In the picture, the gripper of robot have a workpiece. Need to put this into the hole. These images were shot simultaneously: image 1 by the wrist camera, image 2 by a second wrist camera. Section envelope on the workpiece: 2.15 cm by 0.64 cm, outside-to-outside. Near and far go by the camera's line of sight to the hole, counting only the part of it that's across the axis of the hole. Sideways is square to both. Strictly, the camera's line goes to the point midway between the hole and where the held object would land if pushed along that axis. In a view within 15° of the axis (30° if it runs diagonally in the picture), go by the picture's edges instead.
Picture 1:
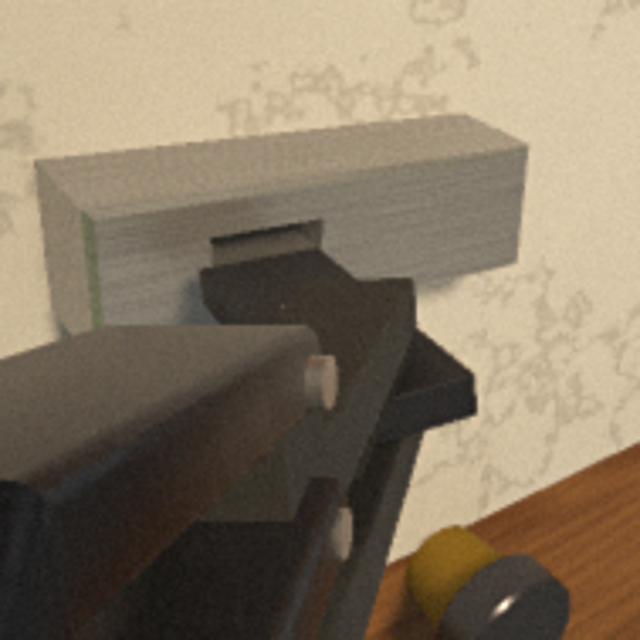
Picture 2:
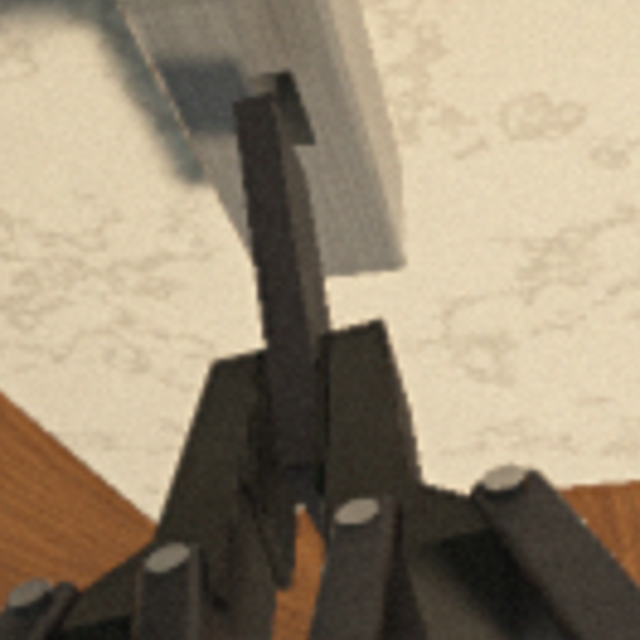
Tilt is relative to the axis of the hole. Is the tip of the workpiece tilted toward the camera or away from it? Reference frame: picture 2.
away
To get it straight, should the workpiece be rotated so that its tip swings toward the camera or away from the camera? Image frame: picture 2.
Toward the camera
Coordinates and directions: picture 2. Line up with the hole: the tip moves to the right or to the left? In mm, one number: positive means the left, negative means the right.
-2.1
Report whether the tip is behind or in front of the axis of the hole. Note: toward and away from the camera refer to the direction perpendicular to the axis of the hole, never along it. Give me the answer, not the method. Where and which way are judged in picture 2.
In front
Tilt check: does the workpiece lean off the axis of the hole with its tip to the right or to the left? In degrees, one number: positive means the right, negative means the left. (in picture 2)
-6
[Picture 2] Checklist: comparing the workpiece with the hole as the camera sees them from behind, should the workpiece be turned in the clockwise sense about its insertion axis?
Yes
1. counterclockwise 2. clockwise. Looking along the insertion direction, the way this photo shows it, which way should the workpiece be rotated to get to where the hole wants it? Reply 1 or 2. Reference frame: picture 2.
2
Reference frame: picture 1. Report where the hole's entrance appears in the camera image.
[269, 245]
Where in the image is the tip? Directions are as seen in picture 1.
[261, 274]
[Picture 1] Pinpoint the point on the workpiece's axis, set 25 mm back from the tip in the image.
[305, 317]
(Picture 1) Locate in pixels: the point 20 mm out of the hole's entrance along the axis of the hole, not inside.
[319, 286]
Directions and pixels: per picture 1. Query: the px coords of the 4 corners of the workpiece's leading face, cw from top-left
[197, 269], [317, 247], [320, 278], [202, 302]
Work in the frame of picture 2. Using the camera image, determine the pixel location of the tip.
[270, 140]
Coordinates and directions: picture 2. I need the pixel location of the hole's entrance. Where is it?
[283, 111]
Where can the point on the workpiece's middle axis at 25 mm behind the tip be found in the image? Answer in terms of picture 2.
[289, 262]
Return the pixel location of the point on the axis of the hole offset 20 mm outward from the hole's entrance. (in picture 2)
[284, 215]
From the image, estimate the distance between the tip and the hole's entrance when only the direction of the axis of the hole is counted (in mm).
9.2
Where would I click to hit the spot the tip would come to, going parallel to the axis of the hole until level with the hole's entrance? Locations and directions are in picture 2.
[270, 92]
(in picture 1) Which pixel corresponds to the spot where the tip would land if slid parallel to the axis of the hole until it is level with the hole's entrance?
[239, 255]
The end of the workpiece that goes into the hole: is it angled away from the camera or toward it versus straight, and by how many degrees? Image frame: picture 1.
Away from the camera, 12°
